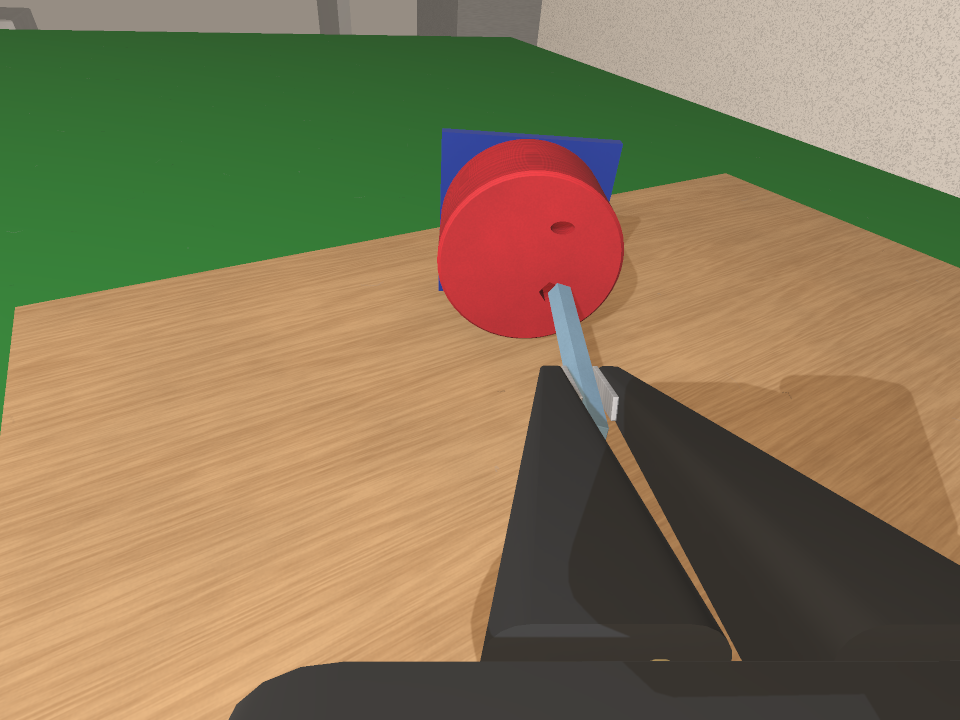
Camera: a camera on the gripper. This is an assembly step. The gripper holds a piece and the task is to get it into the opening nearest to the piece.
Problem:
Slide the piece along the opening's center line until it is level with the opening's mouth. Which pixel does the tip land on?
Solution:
(559, 290)
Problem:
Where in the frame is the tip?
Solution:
(559, 292)
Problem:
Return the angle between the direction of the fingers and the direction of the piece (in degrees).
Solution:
21°
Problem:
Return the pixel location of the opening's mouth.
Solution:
(551, 292)
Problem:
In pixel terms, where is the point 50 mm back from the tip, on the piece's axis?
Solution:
(578, 370)
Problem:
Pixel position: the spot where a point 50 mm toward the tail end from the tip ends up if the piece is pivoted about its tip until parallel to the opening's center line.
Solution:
(579, 369)
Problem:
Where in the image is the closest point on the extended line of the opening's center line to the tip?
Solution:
(551, 294)
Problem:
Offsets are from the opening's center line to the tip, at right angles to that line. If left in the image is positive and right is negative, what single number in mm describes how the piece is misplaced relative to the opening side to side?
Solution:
-3 mm
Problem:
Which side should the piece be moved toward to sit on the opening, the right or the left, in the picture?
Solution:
left
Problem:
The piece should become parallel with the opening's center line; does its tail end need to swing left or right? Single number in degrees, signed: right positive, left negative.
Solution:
1
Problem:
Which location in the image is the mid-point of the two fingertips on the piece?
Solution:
(578, 375)
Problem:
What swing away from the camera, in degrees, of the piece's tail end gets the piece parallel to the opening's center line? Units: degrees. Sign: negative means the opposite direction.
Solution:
0
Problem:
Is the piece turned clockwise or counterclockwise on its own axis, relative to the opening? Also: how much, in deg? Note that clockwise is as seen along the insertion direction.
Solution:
counterclockwise, 3°
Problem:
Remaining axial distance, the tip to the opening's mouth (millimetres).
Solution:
1 mm
